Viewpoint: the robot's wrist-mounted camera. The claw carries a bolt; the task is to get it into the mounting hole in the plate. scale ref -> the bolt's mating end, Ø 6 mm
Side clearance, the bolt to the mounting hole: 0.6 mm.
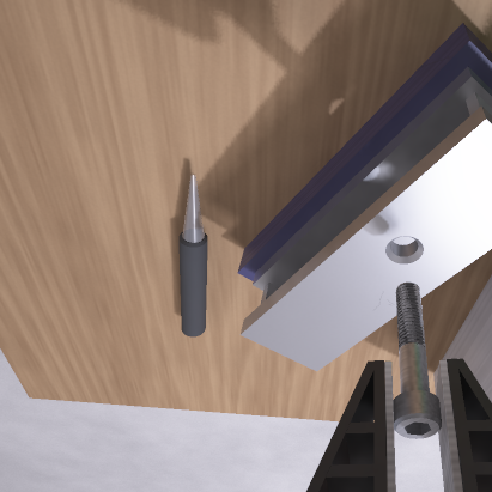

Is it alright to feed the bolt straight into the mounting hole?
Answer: Yes. It's lined up and straight, so guide it straight in.
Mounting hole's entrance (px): (404,250)
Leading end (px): (408,289)
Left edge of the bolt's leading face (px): (396,290)
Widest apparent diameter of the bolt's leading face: 24 px
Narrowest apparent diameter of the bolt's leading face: 16 px
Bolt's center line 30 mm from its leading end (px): (415,401)
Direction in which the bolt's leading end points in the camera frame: [0.00, -0.68, 0.73]
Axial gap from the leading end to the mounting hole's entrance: 14.0 mm
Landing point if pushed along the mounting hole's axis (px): (405,250)
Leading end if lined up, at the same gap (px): (407,289)
